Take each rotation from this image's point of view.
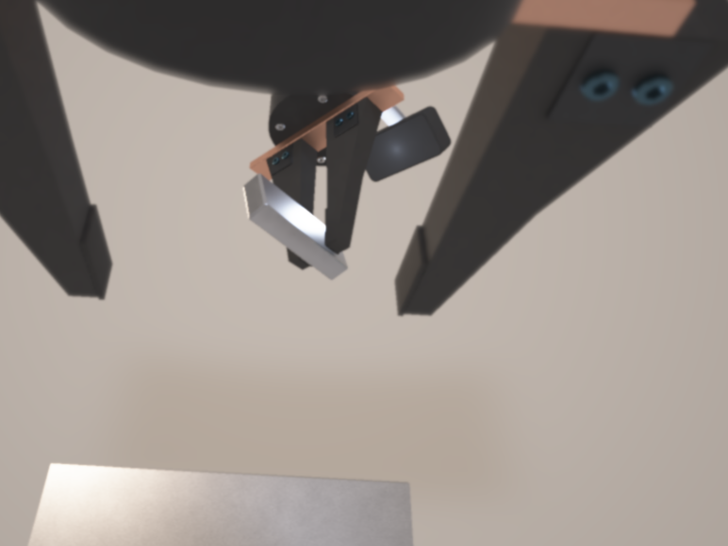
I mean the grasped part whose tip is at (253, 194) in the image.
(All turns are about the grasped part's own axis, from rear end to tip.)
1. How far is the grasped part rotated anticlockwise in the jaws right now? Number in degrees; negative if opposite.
17
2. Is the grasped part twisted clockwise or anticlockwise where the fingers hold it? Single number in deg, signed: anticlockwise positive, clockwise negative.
17
